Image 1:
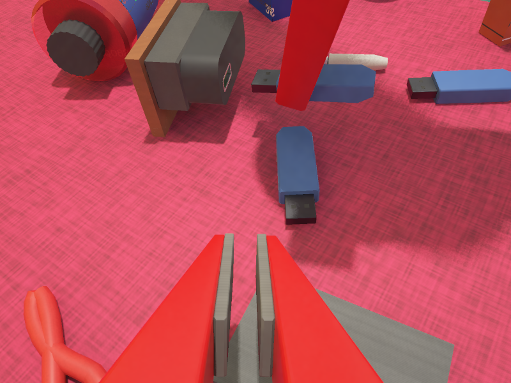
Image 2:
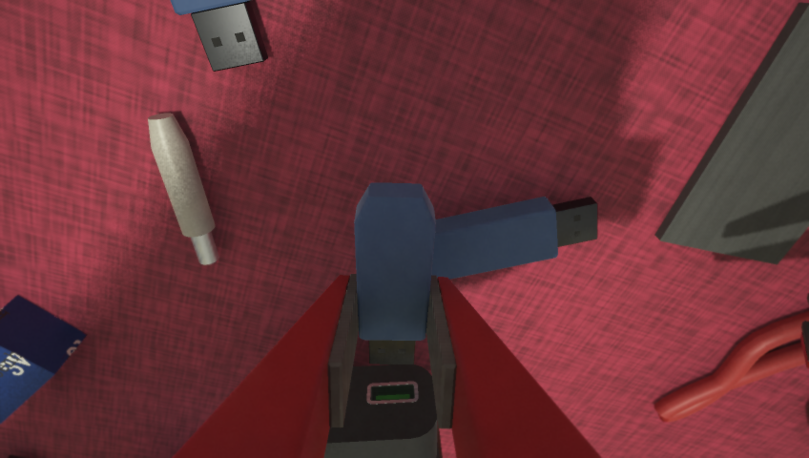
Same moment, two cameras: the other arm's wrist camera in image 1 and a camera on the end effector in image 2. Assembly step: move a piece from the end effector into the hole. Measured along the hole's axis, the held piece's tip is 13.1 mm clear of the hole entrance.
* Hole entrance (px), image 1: (227, 77)
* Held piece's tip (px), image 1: (255, 80)
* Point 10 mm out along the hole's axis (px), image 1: (248, 78)
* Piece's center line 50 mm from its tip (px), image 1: (368, 83)
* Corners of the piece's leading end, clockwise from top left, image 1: (257, 69), (258, 77), (252, 92), (250, 84)
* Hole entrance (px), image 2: (392, 392)
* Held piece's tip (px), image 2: (391, 358)
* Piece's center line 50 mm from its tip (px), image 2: (395, 200)
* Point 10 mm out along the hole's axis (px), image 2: (390, 368)
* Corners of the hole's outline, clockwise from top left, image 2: (370, 386), (414, 383), (415, 398), (370, 401)
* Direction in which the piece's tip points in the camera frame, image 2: [-0.03, 0.82, 0.57]
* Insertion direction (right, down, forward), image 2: [0.03, 0.86, 0.51]
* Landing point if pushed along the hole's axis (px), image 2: (394, 390)
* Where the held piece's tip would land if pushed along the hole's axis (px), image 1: (227, 79)

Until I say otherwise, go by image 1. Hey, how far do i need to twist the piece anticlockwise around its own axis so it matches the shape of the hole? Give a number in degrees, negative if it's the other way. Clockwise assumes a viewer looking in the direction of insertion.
2

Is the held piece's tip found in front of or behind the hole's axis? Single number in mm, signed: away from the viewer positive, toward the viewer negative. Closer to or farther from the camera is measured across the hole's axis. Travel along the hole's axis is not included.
0.1

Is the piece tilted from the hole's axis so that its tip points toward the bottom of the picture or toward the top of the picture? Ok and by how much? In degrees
Down, 1 degree

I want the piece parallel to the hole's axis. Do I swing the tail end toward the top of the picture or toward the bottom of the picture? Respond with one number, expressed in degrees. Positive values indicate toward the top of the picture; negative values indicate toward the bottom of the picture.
-1

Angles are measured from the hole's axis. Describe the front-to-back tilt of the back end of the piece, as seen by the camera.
Leaning toward the camera

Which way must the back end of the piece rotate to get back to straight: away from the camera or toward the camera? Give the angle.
Away from the camera, 5°

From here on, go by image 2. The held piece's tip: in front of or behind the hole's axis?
Behind

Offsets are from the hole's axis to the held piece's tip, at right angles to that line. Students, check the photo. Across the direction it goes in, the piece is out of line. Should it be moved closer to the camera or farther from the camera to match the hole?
Closer
